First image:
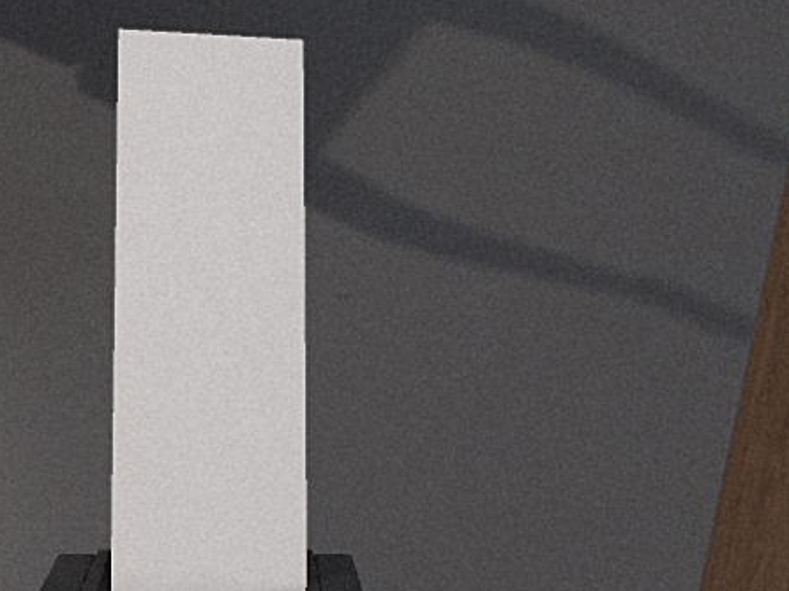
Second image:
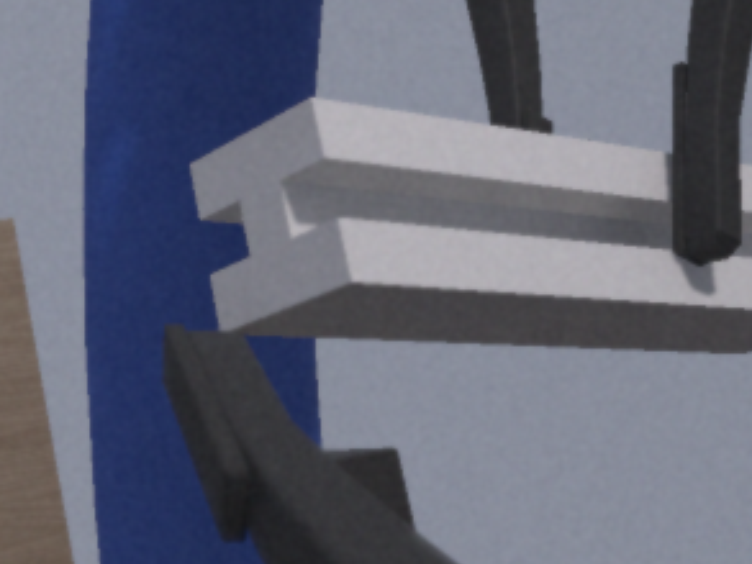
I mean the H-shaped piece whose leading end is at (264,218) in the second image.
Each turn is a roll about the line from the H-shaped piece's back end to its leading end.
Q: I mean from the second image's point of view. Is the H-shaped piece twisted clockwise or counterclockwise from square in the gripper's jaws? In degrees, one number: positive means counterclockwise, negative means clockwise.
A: 7.1
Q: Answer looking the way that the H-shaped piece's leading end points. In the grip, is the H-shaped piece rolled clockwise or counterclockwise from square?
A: Clockwise
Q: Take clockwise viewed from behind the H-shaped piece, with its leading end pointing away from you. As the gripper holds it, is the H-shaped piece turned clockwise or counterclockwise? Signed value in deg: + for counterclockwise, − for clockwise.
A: -7.1
